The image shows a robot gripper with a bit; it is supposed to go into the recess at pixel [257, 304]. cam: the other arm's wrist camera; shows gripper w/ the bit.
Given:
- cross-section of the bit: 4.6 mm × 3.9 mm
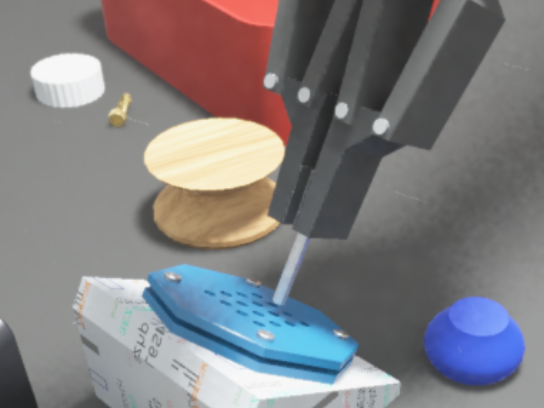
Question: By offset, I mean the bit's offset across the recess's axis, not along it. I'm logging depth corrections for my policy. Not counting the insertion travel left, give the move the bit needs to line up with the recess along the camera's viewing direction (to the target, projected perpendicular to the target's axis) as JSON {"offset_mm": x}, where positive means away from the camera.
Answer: {"offset_mm": 3.3}

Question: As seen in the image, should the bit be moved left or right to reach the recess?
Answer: Left

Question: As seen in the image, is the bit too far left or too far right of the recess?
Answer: Too far right
